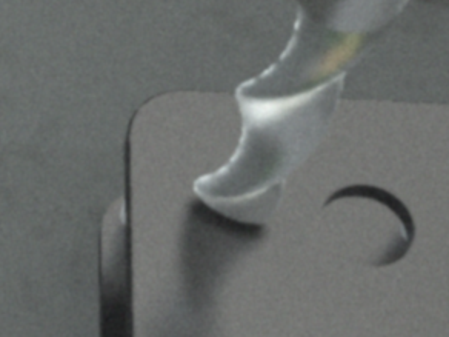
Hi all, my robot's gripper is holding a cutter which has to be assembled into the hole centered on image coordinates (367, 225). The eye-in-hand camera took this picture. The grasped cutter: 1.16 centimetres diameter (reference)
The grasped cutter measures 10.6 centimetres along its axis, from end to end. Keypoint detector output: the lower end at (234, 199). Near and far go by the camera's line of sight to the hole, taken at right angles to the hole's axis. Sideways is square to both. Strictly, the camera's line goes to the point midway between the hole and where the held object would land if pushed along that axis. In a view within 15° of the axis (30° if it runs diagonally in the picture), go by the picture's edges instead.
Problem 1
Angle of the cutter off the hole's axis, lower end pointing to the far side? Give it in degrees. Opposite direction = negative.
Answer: 10
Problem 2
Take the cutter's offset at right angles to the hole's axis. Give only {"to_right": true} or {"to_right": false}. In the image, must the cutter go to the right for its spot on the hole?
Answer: {"to_right": true}
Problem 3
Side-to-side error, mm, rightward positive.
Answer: -18 mm
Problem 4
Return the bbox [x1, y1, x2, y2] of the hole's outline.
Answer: [319, 184, 414, 266]
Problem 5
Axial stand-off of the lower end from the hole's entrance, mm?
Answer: 2 mm
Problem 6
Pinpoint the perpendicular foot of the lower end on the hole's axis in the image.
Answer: (372, 216)
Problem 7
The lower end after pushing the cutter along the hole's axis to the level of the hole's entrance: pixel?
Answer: (230, 208)
